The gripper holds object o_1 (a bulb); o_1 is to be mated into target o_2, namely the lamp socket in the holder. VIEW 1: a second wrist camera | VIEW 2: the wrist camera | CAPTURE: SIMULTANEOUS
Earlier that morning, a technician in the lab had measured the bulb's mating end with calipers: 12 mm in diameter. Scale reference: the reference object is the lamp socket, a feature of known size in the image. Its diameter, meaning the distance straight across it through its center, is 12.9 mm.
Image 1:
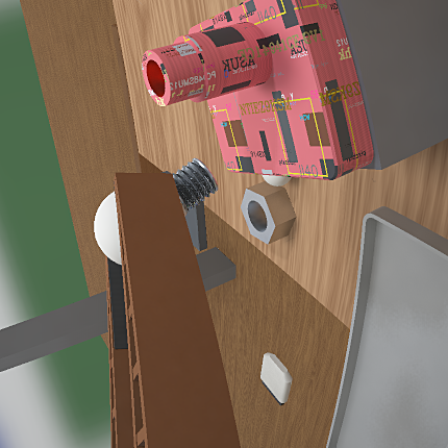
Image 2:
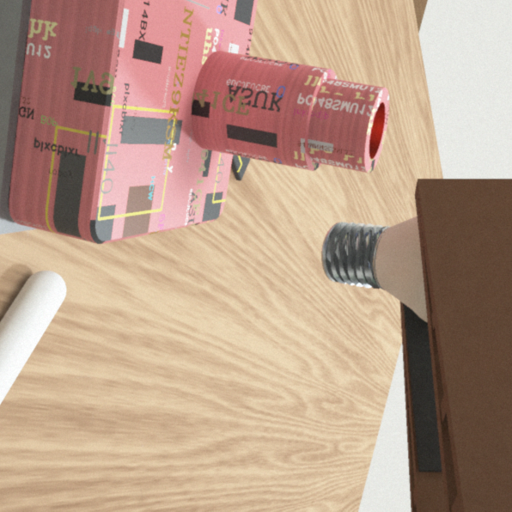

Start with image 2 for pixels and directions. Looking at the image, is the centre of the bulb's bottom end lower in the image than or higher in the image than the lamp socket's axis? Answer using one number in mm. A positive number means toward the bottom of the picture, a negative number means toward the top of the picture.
26
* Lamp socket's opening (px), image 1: (155, 78)

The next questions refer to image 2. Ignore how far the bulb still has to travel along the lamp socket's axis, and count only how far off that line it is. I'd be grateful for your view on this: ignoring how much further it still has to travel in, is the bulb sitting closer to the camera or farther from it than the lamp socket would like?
closer

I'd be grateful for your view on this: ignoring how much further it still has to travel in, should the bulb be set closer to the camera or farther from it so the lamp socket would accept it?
farther

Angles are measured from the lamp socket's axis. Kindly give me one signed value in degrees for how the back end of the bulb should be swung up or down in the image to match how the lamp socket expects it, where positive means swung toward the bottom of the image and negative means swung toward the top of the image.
+7°
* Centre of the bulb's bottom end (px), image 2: (337, 252)

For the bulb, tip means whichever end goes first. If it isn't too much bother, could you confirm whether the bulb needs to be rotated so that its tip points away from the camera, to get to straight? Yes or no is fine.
No

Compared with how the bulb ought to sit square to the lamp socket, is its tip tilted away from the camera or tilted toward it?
Away from the camera
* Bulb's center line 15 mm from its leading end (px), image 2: (406, 260)
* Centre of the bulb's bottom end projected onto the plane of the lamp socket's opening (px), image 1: (216, 170)
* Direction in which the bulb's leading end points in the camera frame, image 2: [-0.81, -0.10, 0.58]
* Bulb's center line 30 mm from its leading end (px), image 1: (123, 234)
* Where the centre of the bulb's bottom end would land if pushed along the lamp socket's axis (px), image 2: (320, 248)
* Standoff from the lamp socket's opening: 3 mm
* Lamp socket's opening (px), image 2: (377, 130)
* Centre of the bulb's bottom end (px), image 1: (206, 173)
